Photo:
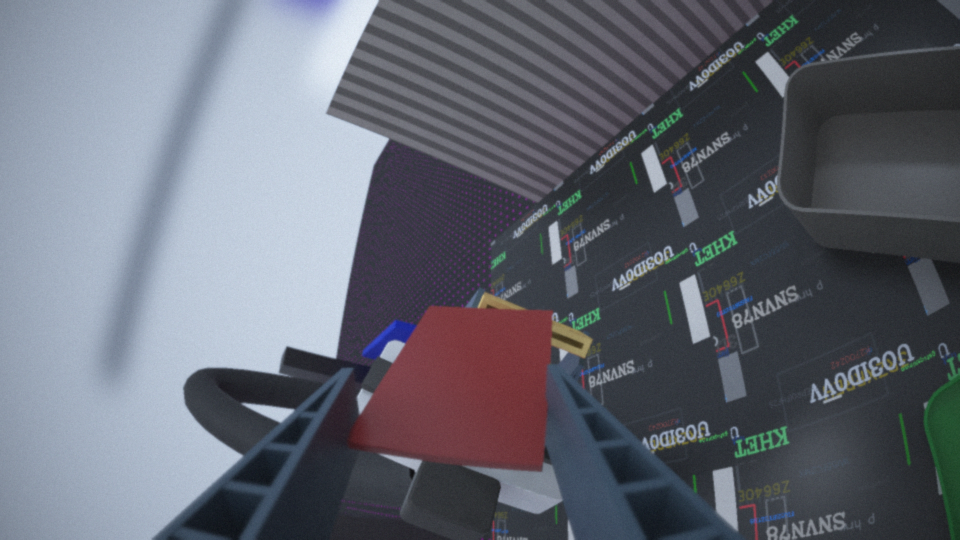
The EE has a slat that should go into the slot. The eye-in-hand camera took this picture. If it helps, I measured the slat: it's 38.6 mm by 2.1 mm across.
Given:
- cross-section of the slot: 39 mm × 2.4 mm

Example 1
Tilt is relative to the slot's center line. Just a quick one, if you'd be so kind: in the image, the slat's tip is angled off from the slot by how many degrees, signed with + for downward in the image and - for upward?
-22°

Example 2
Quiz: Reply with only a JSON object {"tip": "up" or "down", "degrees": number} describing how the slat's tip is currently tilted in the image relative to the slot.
{"tip": "up", "degrees": 22}

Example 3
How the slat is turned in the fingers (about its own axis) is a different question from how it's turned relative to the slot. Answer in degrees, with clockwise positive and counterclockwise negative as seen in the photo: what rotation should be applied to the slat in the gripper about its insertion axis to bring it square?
+2°

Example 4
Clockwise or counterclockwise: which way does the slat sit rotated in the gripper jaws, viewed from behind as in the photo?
Counterclockwise

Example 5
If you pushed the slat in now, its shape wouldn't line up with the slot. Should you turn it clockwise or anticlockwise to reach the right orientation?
Turn it clockwise.

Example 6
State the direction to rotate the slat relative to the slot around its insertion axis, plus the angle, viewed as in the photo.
clockwise, 23°

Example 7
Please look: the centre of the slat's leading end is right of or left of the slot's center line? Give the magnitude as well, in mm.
left, 16.4 mm

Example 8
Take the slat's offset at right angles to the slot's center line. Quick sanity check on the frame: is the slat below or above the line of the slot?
Above

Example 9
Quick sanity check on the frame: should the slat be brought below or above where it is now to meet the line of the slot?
Below

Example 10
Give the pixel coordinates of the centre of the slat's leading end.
[490, 311]

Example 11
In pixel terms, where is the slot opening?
[535, 327]

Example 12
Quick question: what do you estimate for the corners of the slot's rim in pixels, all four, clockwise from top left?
[487, 304], [584, 343], [581, 349], [484, 310]

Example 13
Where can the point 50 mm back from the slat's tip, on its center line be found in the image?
[453, 415]

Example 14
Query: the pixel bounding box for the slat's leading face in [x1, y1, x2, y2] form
[429, 305, 552, 316]

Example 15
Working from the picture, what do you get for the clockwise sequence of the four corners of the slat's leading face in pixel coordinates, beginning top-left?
[429, 305], [552, 310], [552, 316], [430, 311]

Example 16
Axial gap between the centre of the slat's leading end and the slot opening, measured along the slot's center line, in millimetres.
Can't tell exactly when looking along the axis: probably 11 to 27 mm. A side view would settle it.

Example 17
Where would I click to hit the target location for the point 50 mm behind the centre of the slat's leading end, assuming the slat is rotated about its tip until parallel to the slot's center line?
[488, 331]

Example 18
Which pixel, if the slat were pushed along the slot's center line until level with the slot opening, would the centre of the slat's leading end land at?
[490, 306]
